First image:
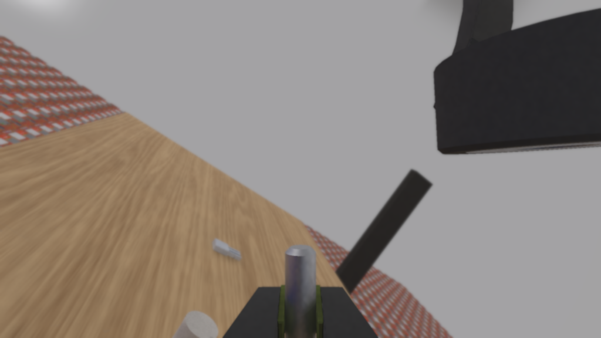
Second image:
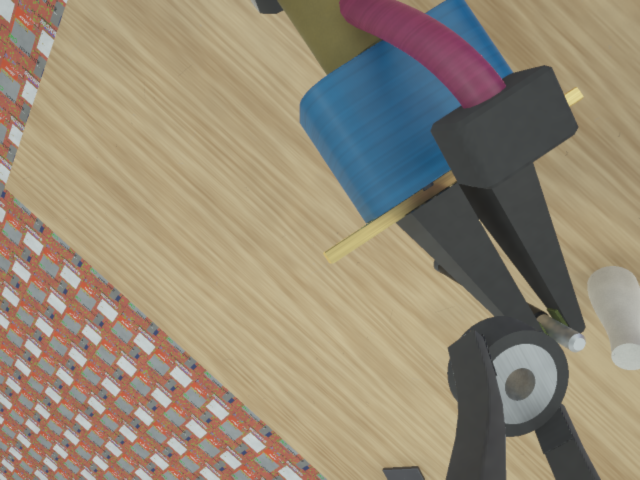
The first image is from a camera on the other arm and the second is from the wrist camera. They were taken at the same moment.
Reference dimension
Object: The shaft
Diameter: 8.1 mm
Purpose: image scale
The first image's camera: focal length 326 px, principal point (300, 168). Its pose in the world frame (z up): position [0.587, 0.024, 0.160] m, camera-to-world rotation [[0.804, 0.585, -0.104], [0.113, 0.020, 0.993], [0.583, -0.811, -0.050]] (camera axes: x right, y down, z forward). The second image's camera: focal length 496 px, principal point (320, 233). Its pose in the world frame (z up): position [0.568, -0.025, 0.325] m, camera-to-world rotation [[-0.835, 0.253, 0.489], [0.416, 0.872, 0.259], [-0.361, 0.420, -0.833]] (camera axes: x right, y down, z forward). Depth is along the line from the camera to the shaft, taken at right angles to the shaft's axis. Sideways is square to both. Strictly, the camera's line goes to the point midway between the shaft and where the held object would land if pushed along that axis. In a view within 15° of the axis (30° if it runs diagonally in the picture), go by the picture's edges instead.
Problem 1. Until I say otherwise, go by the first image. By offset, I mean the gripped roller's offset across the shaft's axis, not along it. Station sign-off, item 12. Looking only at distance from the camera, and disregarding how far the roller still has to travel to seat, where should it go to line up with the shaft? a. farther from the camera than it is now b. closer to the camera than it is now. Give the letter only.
a
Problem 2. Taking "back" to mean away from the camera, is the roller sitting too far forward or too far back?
too far forward
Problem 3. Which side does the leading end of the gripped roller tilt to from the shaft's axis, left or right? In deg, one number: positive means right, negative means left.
2
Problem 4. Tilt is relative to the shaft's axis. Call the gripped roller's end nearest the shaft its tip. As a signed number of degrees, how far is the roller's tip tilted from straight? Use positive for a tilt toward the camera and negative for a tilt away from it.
-2°
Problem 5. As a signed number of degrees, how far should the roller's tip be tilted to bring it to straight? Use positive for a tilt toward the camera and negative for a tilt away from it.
+2°
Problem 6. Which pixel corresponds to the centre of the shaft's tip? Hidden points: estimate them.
(300, 247)
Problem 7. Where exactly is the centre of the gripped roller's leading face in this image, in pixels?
(555, 147)
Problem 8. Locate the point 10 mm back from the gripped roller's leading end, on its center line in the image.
(552, 84)
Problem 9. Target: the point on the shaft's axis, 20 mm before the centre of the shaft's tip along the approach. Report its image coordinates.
(300, 170)
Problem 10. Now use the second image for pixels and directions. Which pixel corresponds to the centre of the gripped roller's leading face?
(493, 365)
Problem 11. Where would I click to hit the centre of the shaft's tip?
(579, 344)
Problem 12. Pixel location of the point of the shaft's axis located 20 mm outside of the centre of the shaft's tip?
(617, 366)
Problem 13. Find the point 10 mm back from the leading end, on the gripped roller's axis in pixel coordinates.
(511, 377)
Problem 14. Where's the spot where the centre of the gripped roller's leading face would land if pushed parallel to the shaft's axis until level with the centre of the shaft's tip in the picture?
(461, 338)
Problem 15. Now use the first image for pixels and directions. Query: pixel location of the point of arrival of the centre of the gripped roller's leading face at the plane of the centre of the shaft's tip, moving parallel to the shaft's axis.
(557, 293)
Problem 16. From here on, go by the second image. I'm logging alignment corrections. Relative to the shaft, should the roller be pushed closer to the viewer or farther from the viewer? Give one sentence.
It should be pushed farther from the viewer.
